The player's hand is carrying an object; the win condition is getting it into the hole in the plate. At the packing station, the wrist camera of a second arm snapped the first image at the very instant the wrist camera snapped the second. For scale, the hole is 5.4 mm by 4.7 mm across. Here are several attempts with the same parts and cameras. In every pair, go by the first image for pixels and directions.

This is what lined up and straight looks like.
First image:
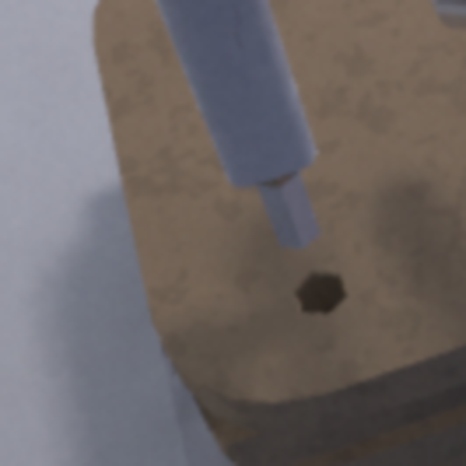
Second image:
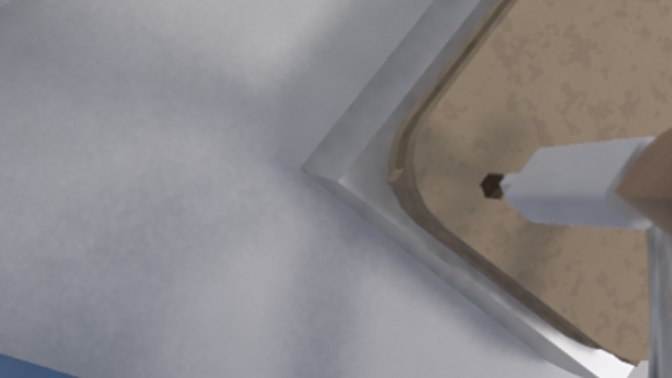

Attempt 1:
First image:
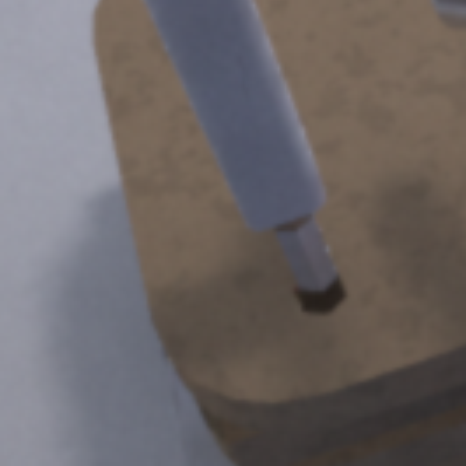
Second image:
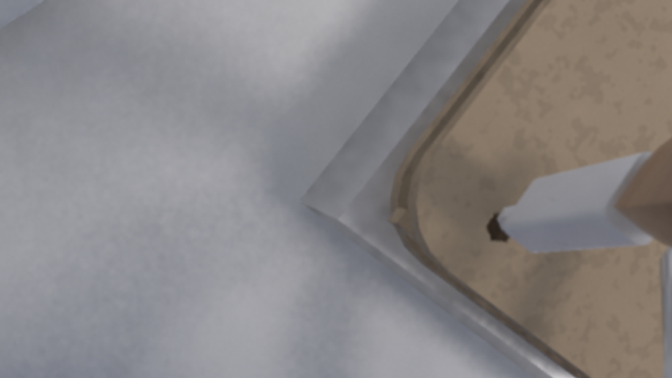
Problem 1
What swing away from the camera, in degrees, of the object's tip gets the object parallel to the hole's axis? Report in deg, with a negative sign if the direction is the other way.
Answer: 4
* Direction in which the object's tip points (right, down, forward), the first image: [0.27, 0.75, 0.60]
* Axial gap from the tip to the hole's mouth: 0.3 mm

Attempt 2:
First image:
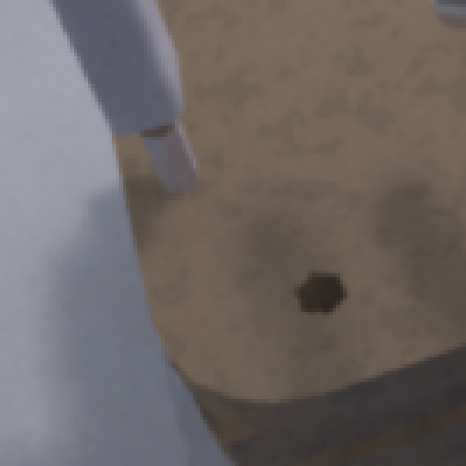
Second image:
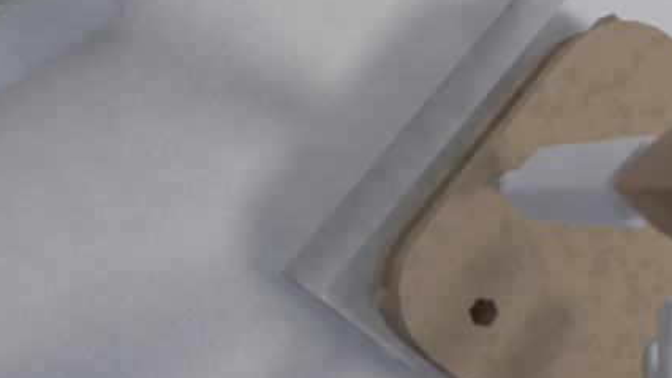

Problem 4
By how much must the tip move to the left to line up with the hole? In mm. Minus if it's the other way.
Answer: -8.9

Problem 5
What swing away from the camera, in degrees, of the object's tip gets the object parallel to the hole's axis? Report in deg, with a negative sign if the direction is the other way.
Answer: 0
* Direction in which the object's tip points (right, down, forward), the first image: [0.21, 0.72, 0.66]
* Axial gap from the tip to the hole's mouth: 0.2 mm

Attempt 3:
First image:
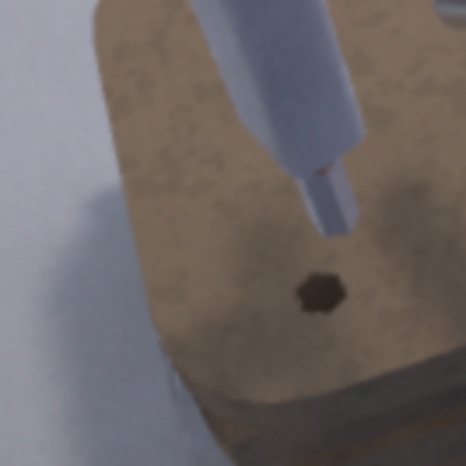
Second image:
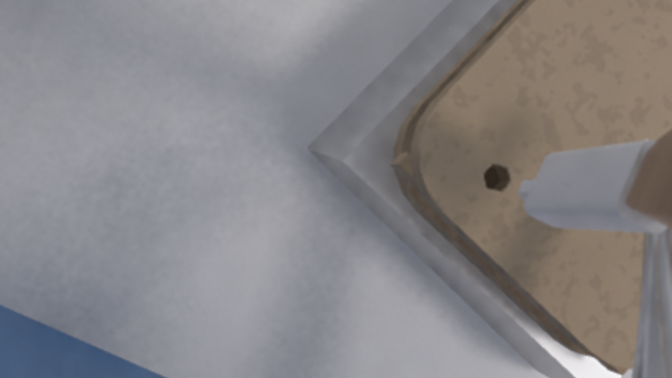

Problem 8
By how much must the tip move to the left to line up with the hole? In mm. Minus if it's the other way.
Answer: 3.9

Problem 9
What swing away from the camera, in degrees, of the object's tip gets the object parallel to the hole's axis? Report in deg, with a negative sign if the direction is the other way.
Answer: -1
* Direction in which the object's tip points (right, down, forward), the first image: [0.23, 0.70, 0.67]
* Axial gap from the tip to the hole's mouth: 10.5 mm
